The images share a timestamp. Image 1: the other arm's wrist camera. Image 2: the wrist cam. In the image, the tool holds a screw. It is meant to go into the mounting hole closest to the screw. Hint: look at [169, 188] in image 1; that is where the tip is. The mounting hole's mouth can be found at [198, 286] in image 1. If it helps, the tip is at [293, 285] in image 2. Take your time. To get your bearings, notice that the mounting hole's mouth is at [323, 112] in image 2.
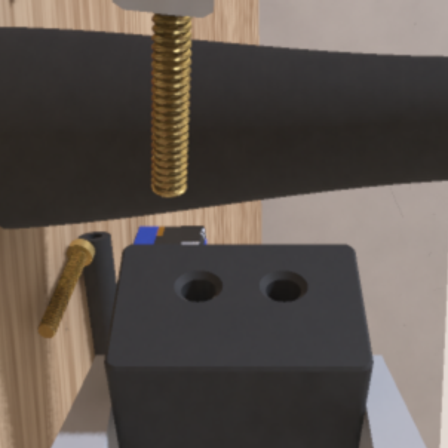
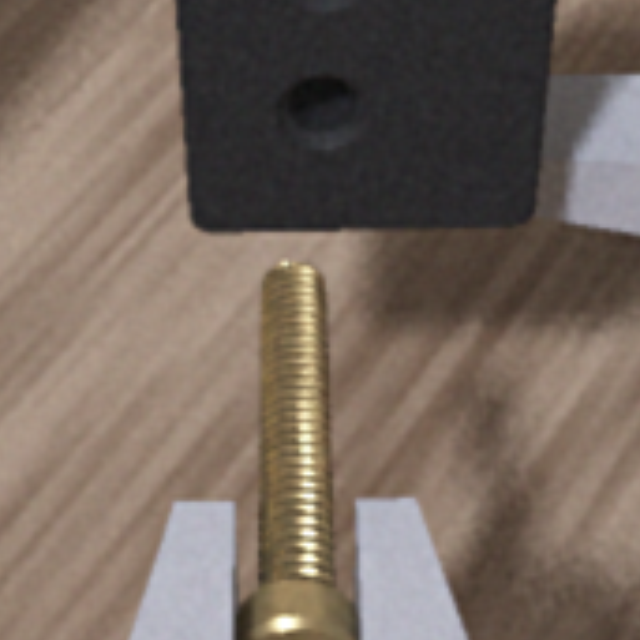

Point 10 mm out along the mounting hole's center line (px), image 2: [326, 195]
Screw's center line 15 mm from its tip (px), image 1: [170, 88]
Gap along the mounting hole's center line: 15.9 mm
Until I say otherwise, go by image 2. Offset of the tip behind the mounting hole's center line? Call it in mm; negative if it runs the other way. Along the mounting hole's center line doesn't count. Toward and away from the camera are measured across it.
+3.6
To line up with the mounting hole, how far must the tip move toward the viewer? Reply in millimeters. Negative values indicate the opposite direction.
+3.6
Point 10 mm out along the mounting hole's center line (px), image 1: [196, 233]
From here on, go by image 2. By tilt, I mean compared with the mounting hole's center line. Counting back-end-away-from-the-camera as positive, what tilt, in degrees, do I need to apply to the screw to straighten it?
4 degrees
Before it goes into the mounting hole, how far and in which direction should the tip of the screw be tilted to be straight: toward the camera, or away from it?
4° toward the camera
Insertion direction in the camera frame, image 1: [0.00, 0.70, 0.71]
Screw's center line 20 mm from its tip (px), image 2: [295, 468]
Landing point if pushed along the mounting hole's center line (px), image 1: [175, 275]
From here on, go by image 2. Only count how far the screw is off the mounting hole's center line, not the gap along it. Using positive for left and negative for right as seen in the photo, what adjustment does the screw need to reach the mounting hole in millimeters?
-2.6 mm
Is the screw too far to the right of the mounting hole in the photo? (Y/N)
N
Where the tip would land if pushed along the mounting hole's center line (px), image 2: [290, 150]
